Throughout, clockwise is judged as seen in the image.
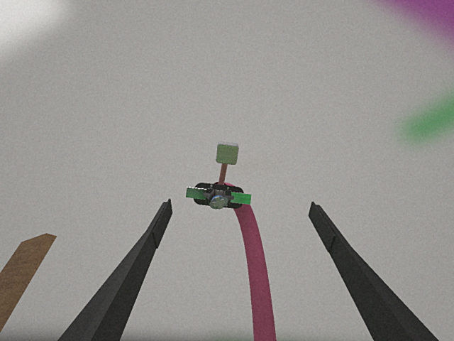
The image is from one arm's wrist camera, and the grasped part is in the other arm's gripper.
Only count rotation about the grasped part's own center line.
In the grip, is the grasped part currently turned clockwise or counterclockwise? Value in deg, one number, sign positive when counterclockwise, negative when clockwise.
25

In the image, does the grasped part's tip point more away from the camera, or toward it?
toward
